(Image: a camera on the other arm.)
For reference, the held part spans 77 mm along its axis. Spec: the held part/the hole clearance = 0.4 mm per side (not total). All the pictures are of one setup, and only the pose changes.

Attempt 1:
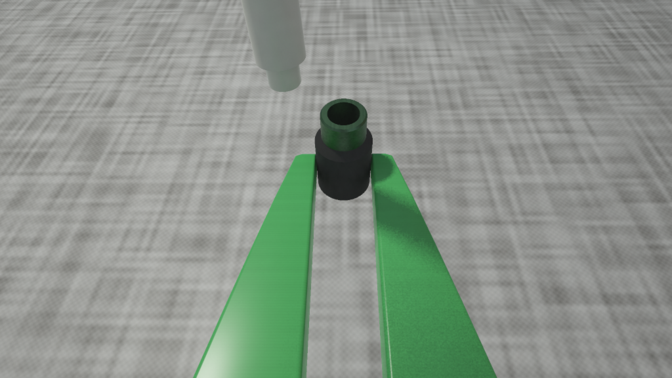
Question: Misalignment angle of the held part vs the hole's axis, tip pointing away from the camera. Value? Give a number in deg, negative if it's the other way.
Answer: -7
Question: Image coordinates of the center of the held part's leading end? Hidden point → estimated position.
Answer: (285, 82)
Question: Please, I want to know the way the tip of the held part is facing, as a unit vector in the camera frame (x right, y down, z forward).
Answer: [0.07, 0.67, 0.73]

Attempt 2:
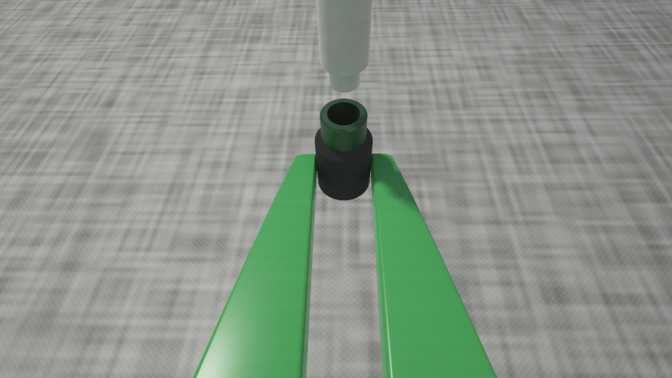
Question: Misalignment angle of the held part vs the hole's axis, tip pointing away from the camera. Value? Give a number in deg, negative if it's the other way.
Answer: 0
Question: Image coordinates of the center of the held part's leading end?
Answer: (344, 82)
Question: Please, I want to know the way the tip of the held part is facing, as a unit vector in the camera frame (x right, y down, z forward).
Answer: [0.02, 0.59, 0.81]

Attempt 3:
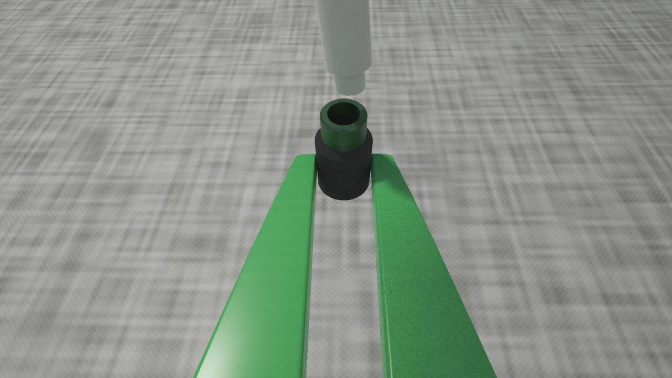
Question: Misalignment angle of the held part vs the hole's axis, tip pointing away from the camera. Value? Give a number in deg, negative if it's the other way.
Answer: -8
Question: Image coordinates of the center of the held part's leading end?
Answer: (350, 87)
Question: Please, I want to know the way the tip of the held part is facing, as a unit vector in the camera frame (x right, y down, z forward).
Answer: [0.11, 0.69, 0.71]

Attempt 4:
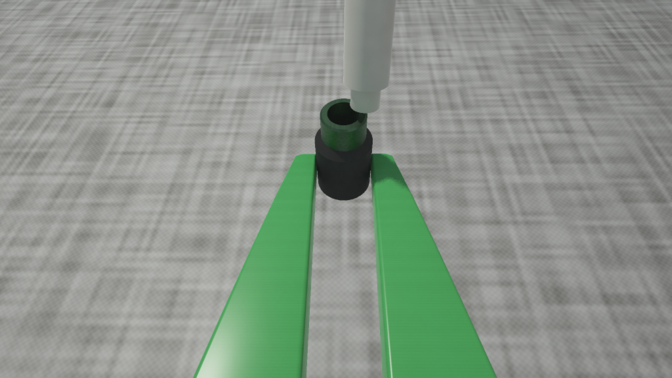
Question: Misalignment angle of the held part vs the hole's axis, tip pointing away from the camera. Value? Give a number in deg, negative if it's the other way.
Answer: -17
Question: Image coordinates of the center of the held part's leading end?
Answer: (365, 106)
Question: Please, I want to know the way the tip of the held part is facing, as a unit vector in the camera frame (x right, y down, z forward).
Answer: [0.00, 0.80, 0.61]

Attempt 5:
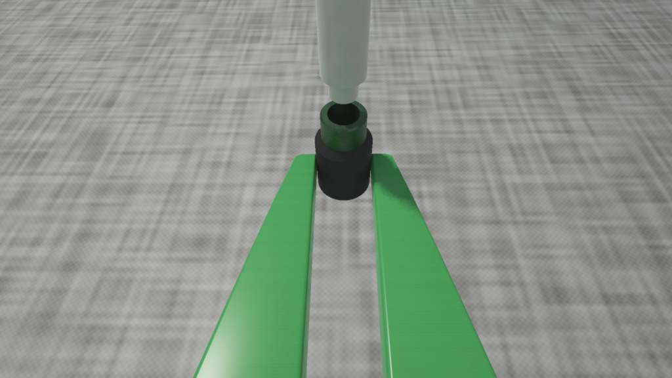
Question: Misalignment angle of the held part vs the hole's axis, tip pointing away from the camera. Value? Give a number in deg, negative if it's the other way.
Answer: 0
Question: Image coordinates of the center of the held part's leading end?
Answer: (343, 94)
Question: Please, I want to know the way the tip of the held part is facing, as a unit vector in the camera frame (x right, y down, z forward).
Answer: [0.02, 0.59, 0.81]

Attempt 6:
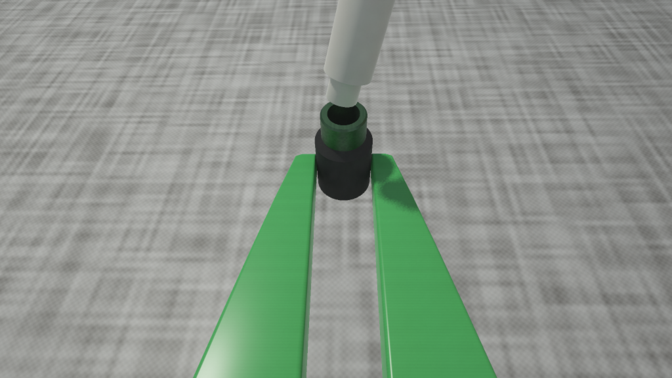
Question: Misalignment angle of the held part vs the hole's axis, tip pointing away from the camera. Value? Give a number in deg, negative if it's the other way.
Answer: -16
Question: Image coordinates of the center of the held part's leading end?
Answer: (341, 99)
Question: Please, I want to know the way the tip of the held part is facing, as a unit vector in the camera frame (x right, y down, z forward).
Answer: [-0.22, 0.76, 0.61]

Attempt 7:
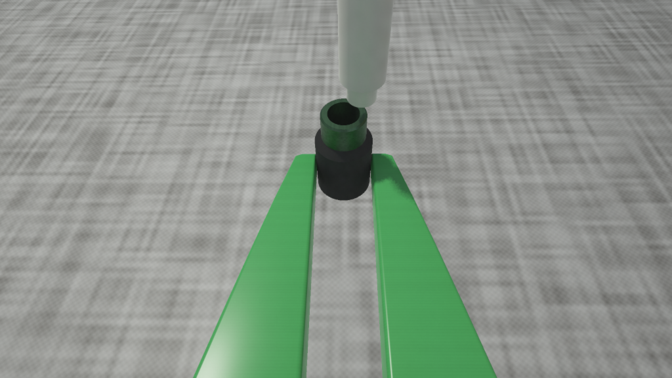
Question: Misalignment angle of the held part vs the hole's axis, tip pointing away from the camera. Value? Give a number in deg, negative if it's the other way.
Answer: 0
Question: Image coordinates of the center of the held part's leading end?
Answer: (361, 97)
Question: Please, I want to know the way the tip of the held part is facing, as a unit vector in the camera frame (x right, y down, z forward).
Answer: [0.02, 0.59, 0.81]
